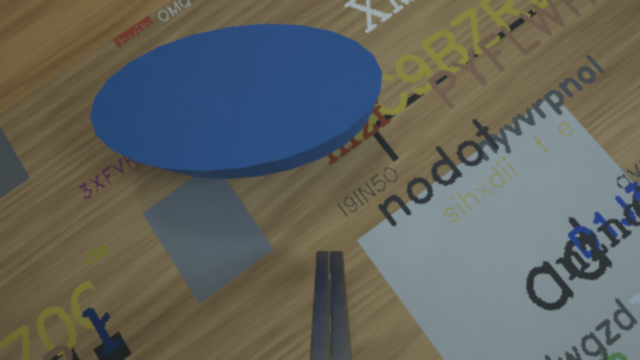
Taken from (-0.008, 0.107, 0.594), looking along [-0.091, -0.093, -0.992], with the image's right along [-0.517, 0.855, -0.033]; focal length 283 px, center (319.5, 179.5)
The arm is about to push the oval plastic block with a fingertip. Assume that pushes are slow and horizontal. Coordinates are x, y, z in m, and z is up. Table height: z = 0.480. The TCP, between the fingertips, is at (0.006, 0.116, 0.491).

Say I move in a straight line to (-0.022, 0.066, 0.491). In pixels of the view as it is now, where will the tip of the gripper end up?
(255, 127)

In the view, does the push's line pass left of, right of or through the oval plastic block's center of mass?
Through it

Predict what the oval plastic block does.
It slides along with almost no turn.

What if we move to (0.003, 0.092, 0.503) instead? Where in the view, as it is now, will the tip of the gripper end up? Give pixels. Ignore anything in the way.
(272, 220)

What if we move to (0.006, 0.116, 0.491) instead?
(331, 263)

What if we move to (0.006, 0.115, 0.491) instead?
(328, 262)
